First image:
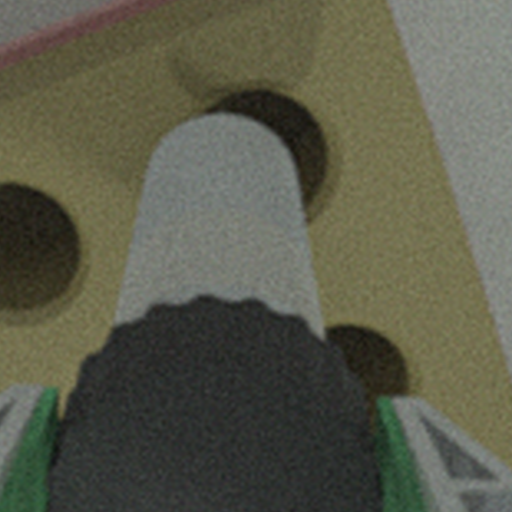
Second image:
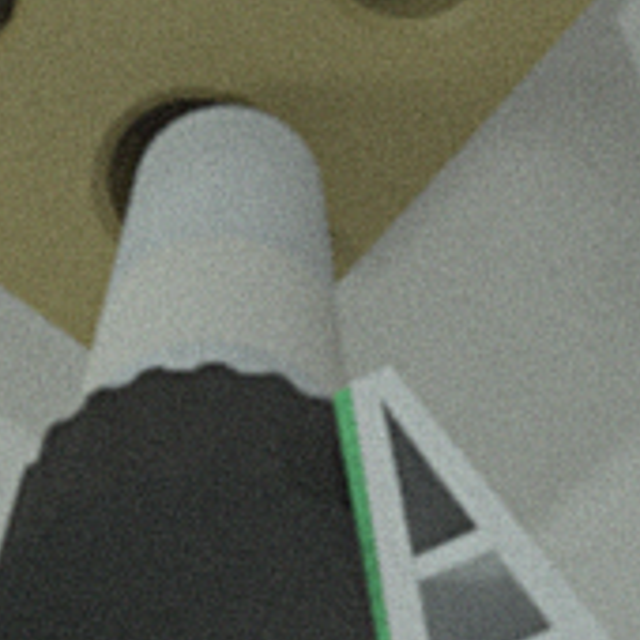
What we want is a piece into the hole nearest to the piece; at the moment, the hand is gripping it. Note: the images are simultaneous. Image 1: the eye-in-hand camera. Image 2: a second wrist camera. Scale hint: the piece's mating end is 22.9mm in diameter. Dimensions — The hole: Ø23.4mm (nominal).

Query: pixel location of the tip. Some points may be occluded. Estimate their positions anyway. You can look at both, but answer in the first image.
(221, 185)
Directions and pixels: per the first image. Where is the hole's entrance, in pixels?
(256, 162)
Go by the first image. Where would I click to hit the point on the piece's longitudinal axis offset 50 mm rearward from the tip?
(218, 324)
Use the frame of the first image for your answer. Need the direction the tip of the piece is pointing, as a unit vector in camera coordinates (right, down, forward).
[0.05, -0.34, 0.94]
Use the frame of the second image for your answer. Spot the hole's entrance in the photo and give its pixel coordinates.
(194, 186)
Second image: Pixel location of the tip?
(228, 194)
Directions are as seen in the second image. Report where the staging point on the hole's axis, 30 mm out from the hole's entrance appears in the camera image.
(184, 274)
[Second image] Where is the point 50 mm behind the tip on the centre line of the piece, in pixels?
(217, 381)
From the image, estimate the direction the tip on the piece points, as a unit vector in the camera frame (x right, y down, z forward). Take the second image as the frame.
[0.06, -0.38, 0.92]
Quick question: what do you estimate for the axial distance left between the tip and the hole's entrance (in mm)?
12 mm
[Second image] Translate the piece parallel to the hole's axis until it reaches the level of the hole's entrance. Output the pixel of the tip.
(230, 164)
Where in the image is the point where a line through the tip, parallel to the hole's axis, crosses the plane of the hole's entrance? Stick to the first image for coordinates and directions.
(222, 164)
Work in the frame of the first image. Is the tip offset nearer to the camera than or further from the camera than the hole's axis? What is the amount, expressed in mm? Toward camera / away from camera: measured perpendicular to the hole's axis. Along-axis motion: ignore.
0 mm
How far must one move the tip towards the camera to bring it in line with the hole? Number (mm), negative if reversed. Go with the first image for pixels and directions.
0
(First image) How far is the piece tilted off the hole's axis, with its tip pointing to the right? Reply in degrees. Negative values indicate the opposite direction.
0
